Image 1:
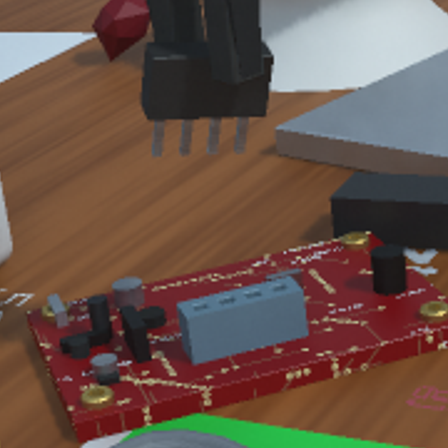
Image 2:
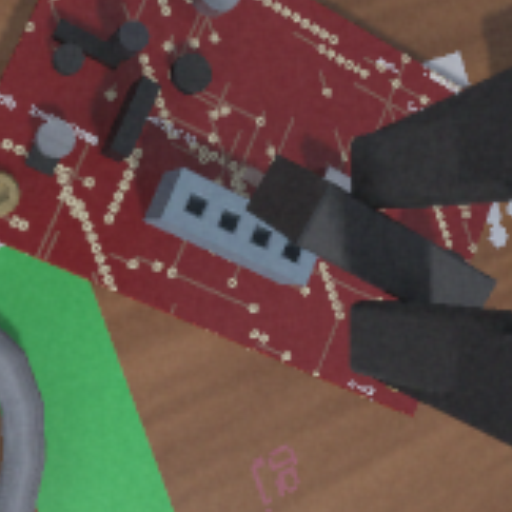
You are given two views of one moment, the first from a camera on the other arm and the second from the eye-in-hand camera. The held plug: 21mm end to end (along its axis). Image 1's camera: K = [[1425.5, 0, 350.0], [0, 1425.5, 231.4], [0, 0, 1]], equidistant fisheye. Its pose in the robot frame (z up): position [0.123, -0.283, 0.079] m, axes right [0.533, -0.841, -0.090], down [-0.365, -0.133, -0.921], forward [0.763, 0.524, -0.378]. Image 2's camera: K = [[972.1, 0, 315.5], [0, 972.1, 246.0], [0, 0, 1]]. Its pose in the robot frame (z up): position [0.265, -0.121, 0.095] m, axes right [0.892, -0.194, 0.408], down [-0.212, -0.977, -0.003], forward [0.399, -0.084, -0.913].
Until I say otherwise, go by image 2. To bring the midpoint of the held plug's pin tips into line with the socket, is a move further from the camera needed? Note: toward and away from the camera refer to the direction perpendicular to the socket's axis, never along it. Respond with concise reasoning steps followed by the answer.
Image 2: leading end at [306, 206], socket at [246, 228]
Image 1: leading end at [198, 153], socket at [239, 296]
Let g be the gap along the axis, d the offset away from image 2's camera, and s the offset downward in image 2
s ≈ -2.0 mm
In image 2 it looks 6.6 mm out along the axis: 0.34 g + 0.94 d + 0.02 s = 6.6
In image 1 it looks 26.2 mm out along the axis: 0.91 g + 0.28 d - 0.3 s = 26.2
Solving: g = 29.2 mm, d = -3.5 mm
=> Yes

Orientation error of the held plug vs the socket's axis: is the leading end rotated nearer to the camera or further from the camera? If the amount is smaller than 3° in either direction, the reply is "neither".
neither

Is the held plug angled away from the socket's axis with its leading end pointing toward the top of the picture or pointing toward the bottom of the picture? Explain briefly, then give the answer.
Leading end at [306, 206]
20 mm back along its center line: [400, 262]
If it were straight, that would be at [396, 197]
The difference has a component of 65.2 px toward the bottom of the picture
At about 11.18 px/mm, that's 65.2 / 11.18 = 5.8 mm
Its rear end leans asin(5.8 / 20) = 17° that way, so its leading end points toward the top of the picture
=> Up

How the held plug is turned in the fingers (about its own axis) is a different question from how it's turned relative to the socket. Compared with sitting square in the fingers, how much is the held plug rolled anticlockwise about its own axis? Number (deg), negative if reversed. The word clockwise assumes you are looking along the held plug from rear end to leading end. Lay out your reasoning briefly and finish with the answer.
Across its leading end, its midline runs from [303, 212] to [310, 200]
Square in the fingers, that would run from [305, 213] to [307, 199]
So it's rolled about 25° clockwise
=> -25

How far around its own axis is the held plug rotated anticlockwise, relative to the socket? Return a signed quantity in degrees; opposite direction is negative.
-2
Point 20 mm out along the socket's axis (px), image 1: [226, 196]
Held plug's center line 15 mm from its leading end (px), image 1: [206, 78]
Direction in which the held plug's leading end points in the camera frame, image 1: [-0.15, 0.84, 0.53]
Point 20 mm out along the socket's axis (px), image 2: [304, 224]
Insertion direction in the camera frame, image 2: [-0.41, 0.00, 0.91]
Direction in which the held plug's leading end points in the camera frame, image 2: [-0.43, -0.29, 0.86]
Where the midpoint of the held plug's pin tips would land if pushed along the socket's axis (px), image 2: [220, 215]
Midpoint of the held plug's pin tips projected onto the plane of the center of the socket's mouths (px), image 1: [218, 301]

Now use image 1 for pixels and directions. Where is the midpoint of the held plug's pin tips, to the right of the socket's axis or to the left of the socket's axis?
Left

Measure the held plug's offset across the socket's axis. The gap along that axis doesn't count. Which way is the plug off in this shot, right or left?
It's off to the left.
